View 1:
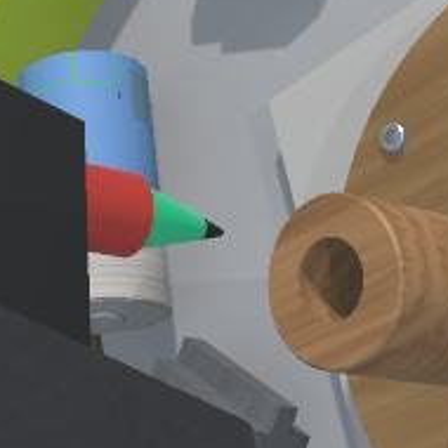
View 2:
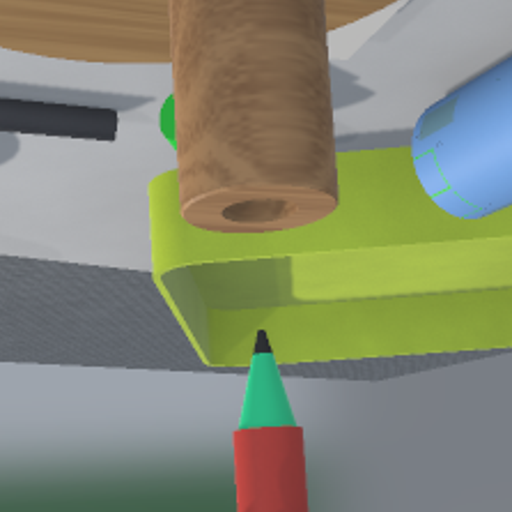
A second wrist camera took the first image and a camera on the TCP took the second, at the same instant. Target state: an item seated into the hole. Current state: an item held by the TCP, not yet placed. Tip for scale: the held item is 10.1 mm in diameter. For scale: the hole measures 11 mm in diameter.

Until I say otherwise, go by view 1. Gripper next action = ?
Shift the item 3.4 mm down in the image and 3.0 mm toward the camera. Then slide it straight in.
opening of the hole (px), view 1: (329, 279)
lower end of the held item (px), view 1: (220, 232)
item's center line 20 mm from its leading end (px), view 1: (90, 208)
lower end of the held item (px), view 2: (261, 330)
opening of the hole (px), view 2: (259, 211)
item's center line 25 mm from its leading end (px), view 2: (272, 503)
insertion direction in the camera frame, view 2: [-0.06, -0.99, 0.12]
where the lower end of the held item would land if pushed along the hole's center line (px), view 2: (254, 220)
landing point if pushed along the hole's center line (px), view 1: (315, 250)
